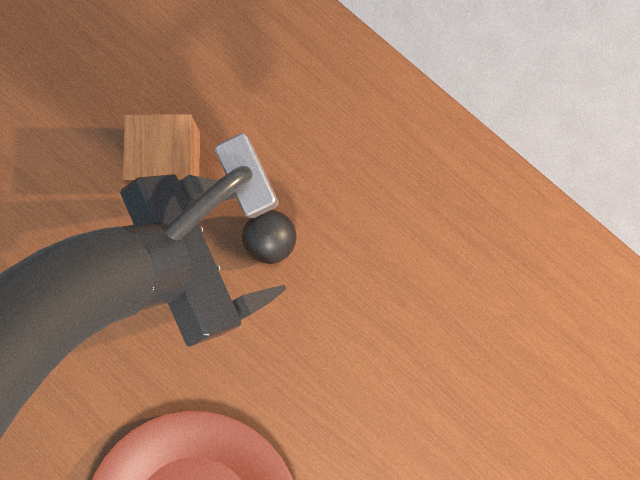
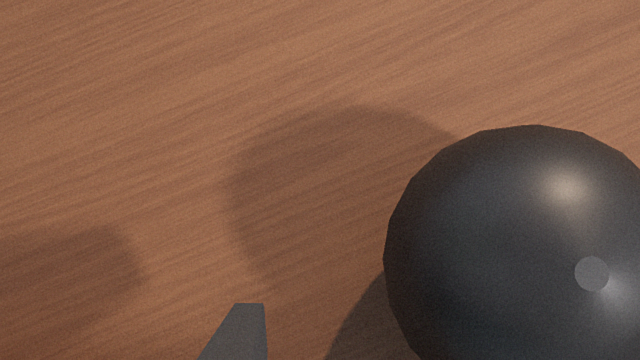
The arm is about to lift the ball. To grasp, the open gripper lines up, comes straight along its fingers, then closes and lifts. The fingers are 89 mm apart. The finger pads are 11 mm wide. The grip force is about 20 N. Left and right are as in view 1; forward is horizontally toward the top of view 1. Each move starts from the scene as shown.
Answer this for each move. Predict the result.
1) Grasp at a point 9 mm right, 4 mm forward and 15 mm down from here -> It's held firmly, and lifts cleanly.
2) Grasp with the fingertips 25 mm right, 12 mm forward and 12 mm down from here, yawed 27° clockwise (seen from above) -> It's held firmly, and lifts cleanly.
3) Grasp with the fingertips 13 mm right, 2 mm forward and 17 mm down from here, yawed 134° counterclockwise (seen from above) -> It's held firmly, and lifts cleanly.
